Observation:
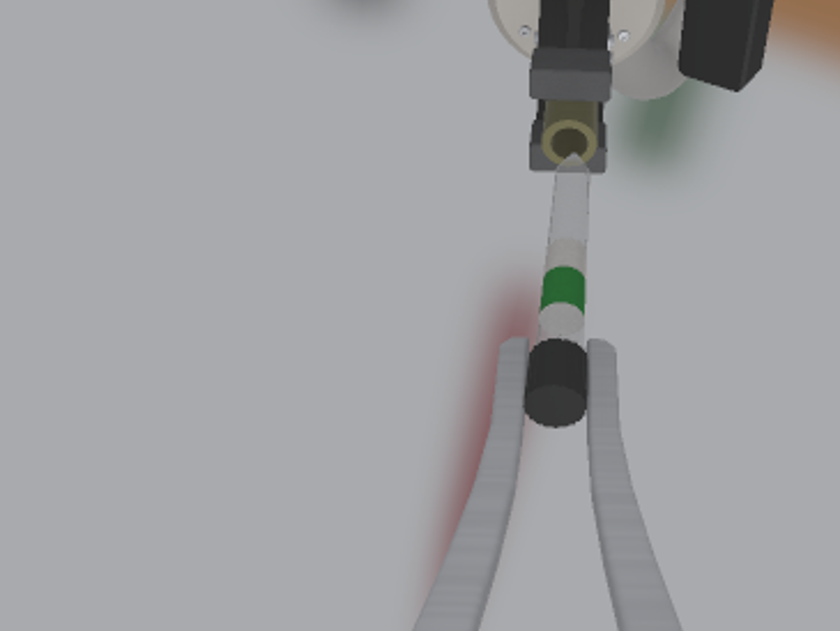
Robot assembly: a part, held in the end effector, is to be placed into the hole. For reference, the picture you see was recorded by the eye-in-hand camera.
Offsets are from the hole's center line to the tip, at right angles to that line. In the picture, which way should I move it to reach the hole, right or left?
left

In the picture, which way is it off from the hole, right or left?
right

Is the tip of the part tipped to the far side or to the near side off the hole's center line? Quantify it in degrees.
1 degree to the far side

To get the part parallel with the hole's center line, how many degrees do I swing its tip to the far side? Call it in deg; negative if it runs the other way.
-1

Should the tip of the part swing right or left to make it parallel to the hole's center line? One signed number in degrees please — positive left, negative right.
1

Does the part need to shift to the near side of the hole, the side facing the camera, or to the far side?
far
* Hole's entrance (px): (569, 143)
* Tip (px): (574, 156)
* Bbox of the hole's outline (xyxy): [550, 128, 587, 159]
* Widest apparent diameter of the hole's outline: 37 px
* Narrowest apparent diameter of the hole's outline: 31 px
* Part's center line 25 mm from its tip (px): (569, 218)
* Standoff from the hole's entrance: 24.7 mm
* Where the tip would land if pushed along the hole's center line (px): (576, 106)
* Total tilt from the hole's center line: 2 degrees
